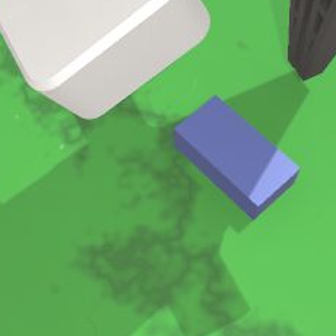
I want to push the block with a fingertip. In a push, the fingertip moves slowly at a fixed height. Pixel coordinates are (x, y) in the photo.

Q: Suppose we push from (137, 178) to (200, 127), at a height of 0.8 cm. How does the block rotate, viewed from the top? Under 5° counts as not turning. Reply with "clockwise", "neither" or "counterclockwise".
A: clockwise
